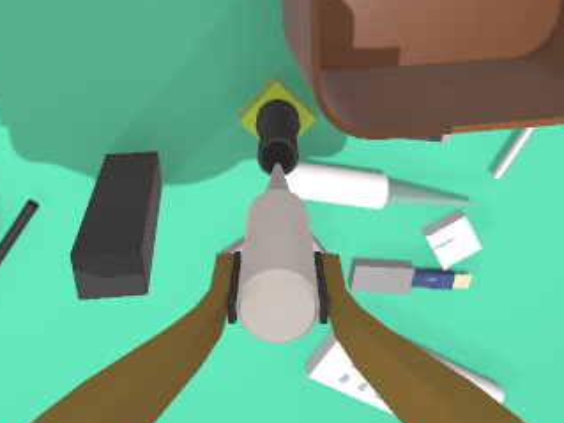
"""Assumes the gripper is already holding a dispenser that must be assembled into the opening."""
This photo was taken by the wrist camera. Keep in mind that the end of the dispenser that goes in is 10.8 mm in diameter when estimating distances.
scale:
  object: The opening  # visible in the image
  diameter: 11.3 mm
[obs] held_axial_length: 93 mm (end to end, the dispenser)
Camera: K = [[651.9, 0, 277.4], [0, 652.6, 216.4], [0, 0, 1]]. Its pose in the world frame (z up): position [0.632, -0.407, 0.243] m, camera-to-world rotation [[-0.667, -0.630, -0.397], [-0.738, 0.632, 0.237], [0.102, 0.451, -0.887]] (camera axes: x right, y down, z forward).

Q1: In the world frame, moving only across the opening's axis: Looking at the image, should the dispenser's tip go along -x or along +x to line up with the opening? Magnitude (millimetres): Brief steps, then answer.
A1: Move right ≈ 0.0 mm, along [-0.67, -0.74, 0.10]
Move farther from the camera ≈ 0.0 mm, along [-0.73, 0.67, 0.10]
x: 0.0 × -0.67 + 0.0 × -0.73 = 0.0 mm
So: 0.0 mm
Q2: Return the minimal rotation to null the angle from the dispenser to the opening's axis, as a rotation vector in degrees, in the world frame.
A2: [0, 0, 0]
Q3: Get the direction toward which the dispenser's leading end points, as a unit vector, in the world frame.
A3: [-0.14, -0.01, -0.99]
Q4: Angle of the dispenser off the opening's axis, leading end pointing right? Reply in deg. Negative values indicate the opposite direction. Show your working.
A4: Leading end at (277, 166)
50 mm back along its center line: (277, 224)
If it were straight, that would be at (277, 224)
The difference has a component of 0.0 px right
At about 3.94 px/mm, that's 0.0 / 3.94 = 0.0 mm
Its tail end leans asin(0.0 / 50) = 0° that way
So: 0
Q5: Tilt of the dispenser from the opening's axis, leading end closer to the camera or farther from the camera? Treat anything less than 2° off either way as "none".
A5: none
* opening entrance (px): (277, 157)
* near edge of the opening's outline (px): (277, 141)
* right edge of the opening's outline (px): (294, 157)
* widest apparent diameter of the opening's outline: 33 px
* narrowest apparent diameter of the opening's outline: 32 px
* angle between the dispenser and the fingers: 0°
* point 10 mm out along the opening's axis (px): (277, 166)
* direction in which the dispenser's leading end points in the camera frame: [0.00, -0.37, 0.93]
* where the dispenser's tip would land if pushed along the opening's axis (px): (277, 157)
